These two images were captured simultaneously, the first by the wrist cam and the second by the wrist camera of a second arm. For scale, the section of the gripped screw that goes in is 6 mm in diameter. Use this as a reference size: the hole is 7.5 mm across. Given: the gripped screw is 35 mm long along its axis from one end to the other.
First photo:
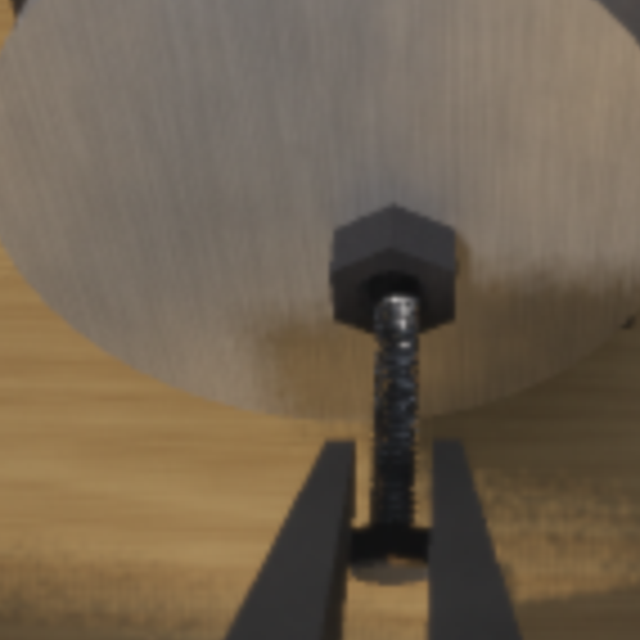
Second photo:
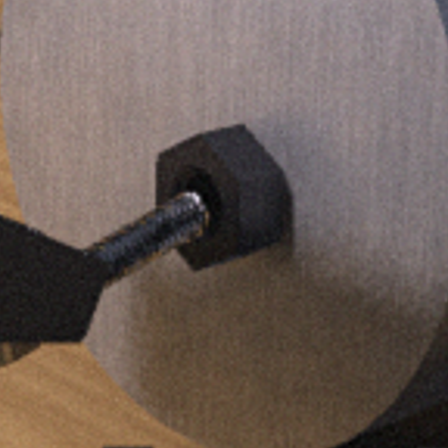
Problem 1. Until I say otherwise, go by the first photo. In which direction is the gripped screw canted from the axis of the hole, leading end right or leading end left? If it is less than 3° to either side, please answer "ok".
ok
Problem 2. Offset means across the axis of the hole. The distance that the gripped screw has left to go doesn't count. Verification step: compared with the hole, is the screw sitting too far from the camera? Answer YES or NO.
YES
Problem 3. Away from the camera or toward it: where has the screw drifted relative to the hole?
Away from it
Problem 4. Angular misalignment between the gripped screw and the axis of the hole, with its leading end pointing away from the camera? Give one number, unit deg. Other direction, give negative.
-14
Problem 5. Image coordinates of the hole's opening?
[393, 297]
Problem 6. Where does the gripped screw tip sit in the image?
[398, 305]
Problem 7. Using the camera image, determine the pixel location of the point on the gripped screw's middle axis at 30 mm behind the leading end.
[391, 531]
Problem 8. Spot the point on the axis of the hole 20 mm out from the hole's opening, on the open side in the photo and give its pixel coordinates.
[386, 421]
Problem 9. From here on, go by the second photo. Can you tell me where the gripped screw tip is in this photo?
[195, 211]
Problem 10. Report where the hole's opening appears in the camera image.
[196, 203]
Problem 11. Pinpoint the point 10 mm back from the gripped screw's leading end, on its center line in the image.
[138, 243]
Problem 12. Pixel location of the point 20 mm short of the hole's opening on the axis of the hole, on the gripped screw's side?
[77, 234]
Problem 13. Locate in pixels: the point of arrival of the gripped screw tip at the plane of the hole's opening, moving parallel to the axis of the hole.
[199, 209]
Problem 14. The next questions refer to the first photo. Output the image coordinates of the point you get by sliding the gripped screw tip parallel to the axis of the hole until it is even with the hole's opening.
[398, 300]
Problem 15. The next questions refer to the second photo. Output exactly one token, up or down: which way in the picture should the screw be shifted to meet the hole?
up
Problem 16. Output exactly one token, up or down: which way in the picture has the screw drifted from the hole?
down
